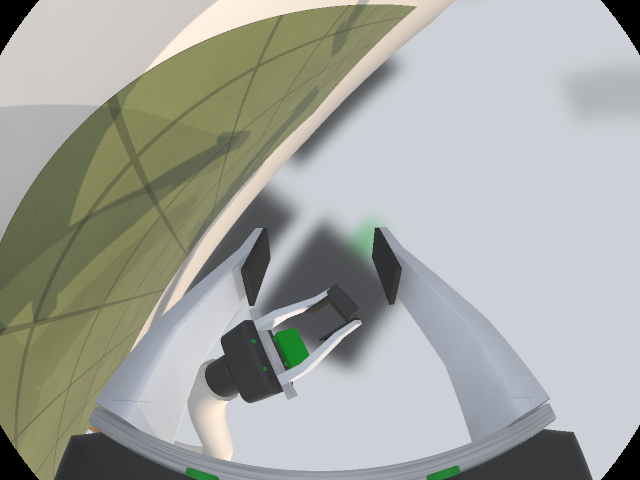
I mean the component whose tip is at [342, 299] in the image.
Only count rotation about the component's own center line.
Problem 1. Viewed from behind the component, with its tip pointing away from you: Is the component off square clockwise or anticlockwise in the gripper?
clockwise
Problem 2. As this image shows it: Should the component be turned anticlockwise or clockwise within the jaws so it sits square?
clockwise
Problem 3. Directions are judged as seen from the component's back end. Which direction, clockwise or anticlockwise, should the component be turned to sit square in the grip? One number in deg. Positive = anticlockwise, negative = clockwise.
12
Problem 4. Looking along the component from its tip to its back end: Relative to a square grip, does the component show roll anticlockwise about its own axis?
yes
